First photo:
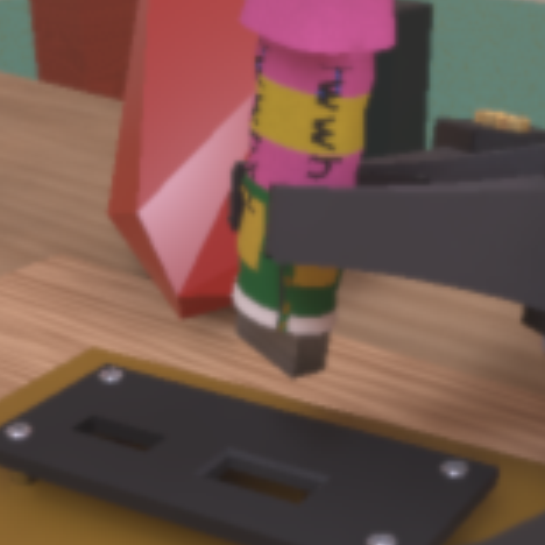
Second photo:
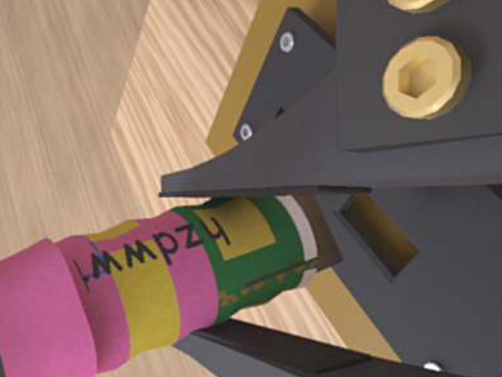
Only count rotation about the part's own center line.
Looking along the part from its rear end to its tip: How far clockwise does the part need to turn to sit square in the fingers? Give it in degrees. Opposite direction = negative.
+21

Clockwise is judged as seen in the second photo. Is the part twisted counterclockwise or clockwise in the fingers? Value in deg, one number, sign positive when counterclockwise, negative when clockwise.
+21
